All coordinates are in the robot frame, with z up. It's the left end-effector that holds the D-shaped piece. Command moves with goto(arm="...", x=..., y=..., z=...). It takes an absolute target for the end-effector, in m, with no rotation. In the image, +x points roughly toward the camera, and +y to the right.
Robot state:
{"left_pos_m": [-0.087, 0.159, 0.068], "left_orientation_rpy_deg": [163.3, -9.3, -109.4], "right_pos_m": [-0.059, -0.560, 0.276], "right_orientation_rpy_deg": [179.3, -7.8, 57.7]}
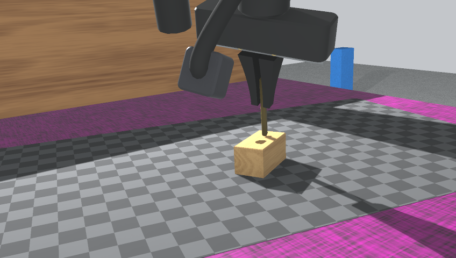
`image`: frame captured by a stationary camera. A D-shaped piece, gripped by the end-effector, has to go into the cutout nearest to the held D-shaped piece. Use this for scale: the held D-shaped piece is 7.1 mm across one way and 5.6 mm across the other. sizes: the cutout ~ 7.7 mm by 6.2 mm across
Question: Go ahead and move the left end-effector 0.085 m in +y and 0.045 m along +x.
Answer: goto(arm="left", x=-0.042, y=0.244, z=0.068)
